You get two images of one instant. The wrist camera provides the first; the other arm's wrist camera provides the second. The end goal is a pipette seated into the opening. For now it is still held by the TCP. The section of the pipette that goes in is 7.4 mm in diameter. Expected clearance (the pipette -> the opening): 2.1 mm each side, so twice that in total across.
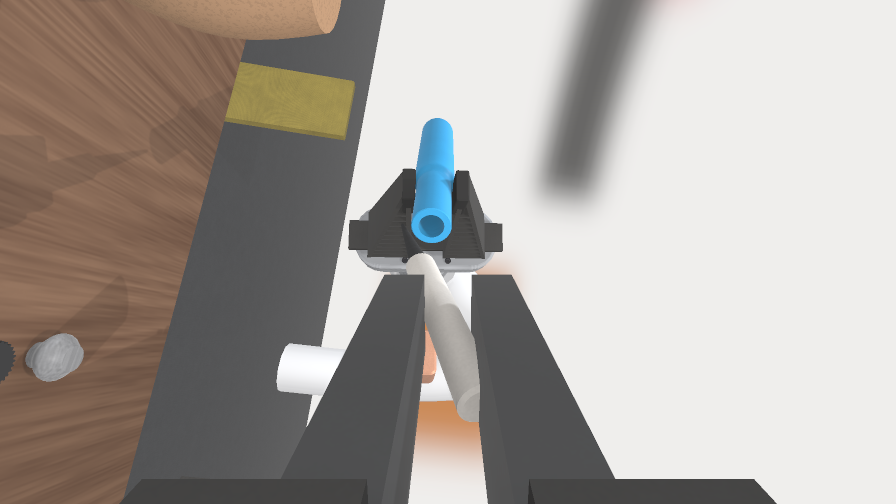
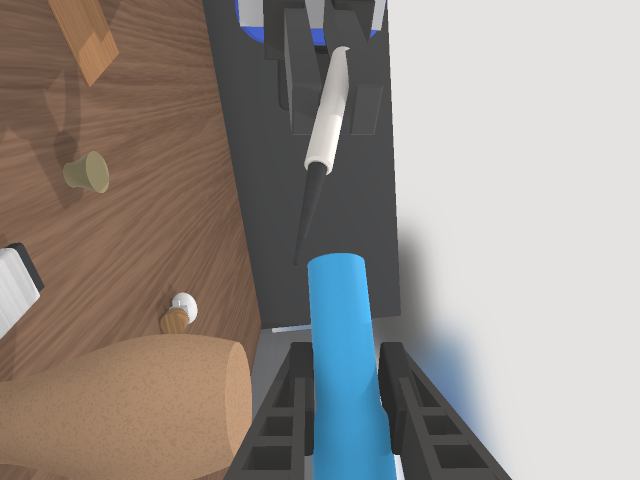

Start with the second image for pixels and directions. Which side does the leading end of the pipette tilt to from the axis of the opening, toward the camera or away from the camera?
Toward
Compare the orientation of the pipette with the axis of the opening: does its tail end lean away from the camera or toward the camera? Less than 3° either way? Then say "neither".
Away
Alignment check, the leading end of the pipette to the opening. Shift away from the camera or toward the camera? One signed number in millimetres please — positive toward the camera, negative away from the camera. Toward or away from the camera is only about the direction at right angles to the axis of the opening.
-0.5
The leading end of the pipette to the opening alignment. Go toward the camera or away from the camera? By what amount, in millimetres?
Away, 0.5 mm
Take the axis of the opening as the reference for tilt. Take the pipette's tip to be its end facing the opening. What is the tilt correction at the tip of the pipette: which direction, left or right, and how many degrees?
Right, 13.5°
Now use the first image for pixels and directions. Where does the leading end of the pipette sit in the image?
[402, 225]
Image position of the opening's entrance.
[431, 226]
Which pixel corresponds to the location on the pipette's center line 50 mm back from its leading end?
[424, 276]
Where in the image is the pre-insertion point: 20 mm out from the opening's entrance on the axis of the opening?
[429, 250]
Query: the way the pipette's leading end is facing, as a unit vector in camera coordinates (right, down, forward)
[-0.25, -0.41, 0.88]
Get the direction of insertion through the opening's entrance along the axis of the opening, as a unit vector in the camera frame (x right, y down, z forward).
[0.00, -0.55, 0.83]
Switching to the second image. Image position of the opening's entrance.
[335, 262]
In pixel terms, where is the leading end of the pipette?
[295, 263]
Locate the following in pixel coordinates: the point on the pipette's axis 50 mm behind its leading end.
[321, 151]
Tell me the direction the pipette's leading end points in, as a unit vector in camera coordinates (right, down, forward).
[-0.17, 0.83, -0.53]
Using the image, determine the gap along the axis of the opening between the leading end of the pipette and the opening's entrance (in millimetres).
0.4 mm
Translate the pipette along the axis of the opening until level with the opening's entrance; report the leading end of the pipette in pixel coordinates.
[295, 265]
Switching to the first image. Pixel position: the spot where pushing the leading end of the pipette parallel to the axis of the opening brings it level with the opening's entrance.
[402, 224]
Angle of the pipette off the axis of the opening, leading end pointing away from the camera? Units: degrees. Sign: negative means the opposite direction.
10.6
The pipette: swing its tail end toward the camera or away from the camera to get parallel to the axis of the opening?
Away
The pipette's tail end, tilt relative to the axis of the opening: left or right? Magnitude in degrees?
Right, 13.0°
